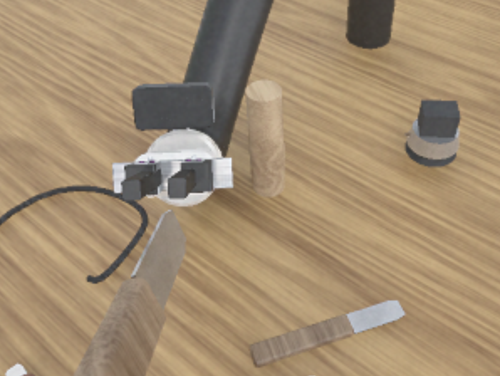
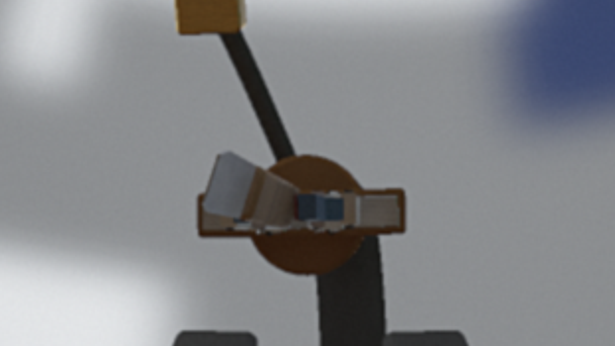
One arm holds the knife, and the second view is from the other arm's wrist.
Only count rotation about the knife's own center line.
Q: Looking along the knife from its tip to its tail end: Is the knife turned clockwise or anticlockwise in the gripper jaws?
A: clockwise
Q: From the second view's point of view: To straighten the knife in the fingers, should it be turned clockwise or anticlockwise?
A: anticlockwise
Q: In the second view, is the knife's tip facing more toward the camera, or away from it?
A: toward
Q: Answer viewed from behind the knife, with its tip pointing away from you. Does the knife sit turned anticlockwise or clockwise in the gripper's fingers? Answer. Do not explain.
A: anticlockwise
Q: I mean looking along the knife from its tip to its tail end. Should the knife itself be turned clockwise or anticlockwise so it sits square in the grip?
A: anticlockwise
